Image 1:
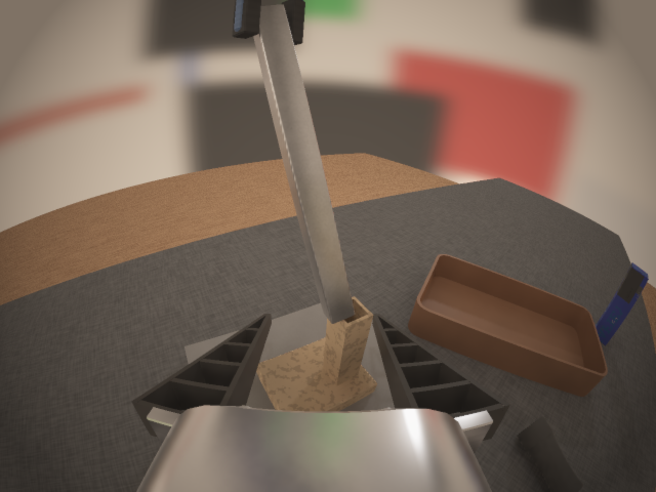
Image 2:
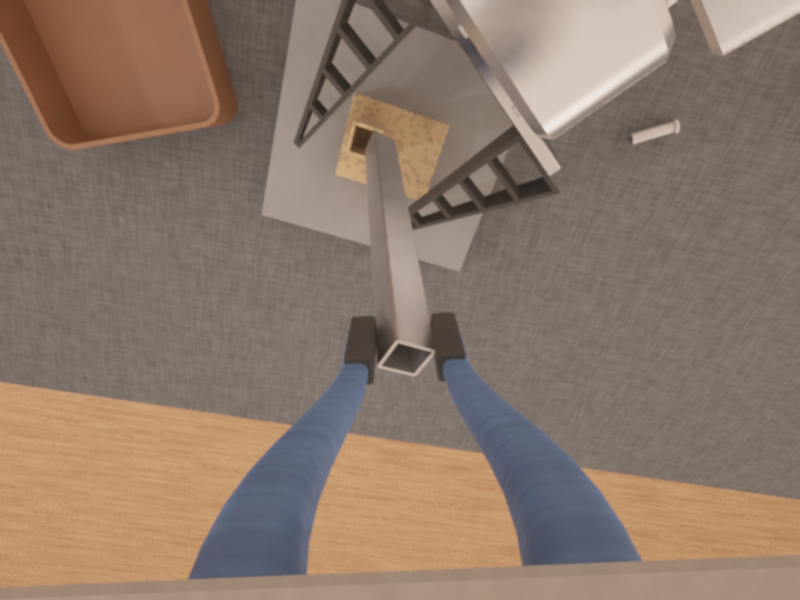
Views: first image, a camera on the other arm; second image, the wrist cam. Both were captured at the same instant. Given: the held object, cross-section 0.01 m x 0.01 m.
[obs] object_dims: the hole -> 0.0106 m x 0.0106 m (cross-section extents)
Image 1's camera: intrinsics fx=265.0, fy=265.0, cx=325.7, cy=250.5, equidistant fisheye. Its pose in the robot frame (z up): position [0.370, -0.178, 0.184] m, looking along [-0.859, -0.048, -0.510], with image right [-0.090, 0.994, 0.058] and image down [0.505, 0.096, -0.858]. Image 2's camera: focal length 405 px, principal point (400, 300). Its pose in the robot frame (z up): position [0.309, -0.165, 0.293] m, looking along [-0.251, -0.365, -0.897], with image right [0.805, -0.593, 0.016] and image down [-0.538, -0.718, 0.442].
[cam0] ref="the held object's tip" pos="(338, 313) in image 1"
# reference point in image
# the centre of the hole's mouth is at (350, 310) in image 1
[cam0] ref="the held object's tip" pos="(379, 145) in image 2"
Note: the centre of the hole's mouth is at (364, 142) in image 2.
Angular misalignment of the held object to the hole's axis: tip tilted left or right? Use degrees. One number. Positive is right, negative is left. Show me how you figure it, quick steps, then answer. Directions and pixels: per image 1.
Tip at (338, 313)
50 mm back along its center line: (307, 186)
If it were straight, that would be at (352, 188)
The difference has a component of 46.8 px left
At about 3.22 px/mm, that's 46.8 / 3.22 = 14.5 mm
Its back end leans asin(14.5 / 50) = 17° that way, so its tip points right
So: 17
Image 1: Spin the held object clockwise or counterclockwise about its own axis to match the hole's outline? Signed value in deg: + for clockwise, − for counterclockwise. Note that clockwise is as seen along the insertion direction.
-9
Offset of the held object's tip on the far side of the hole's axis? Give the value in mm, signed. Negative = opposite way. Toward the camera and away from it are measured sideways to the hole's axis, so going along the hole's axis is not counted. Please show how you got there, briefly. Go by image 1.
Tip at (338, 313), hole at (350, 310)
Gap along the axis ≈ 2.2 mm
Pushed straight in, it lands at (338, 317)
Its miss has a component of 8.2 px towards the camera
Scale that way ≈ 1.7 px/mm
Offset = 8.2 / 1.7 = 4.8 mm
So: -4.8
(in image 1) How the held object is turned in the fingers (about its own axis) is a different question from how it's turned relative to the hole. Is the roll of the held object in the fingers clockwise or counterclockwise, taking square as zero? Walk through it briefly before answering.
Across its tip, its midline runs from (327, 318) to (350, 308)
Square in the fingers, that would run from (331, 320) to (346, 306)
So it's rolled about 29° clockwise
So: clockwise
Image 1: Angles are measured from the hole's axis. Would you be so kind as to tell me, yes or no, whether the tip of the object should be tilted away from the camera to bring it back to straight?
Yes
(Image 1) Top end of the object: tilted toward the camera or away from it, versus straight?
Away
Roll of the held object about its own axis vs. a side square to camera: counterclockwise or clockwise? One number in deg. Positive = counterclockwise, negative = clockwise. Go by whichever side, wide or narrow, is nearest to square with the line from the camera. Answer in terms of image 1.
16
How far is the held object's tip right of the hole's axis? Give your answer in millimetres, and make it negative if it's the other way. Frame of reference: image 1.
-4.6
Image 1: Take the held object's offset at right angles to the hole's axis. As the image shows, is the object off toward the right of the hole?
No
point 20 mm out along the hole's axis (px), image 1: (356, 271)
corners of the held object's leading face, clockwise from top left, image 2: (374, 129), (395, 140), (385, 161), (364, 151)
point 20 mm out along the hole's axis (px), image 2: (361, 147)
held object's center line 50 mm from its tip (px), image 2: (387, 208)
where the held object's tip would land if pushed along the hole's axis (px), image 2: (380, 145)
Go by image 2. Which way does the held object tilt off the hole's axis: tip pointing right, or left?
left
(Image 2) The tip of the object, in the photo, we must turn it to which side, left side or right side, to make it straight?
right
